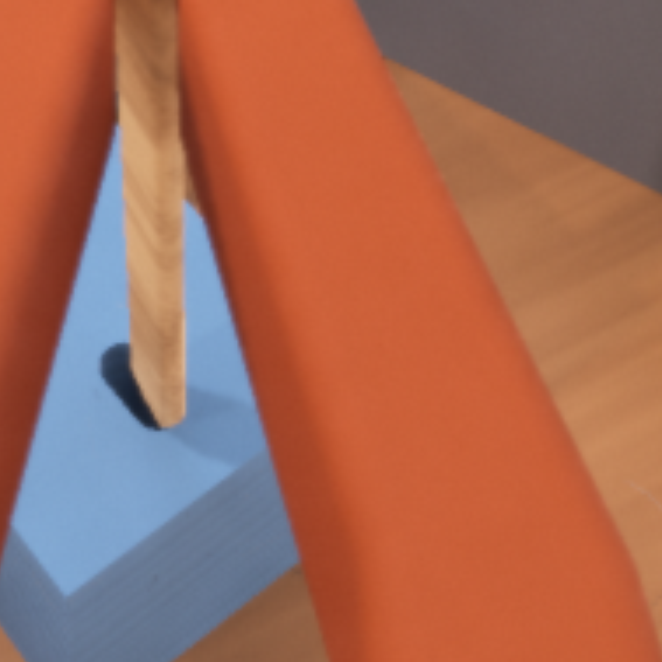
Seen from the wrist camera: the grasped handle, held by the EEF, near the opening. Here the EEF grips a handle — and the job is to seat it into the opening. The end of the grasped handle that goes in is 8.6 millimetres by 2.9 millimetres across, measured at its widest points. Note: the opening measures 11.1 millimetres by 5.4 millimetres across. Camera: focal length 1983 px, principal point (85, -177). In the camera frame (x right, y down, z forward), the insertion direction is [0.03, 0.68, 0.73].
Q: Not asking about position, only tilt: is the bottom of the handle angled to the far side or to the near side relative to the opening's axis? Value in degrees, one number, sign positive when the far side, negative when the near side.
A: 1
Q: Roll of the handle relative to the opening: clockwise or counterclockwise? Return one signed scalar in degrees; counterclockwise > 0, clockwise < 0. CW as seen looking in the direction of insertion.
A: -11
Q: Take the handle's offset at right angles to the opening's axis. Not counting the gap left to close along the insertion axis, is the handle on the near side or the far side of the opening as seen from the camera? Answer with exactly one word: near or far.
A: near
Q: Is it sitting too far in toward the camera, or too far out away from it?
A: Too far in toward the camera
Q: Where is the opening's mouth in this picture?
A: (140, 385)
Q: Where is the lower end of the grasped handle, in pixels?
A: (158, 405)
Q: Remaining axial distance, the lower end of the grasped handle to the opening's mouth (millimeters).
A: 0.9 mm
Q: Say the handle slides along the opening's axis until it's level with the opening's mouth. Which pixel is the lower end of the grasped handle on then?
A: (158, 409)
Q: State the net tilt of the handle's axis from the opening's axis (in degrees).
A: 1
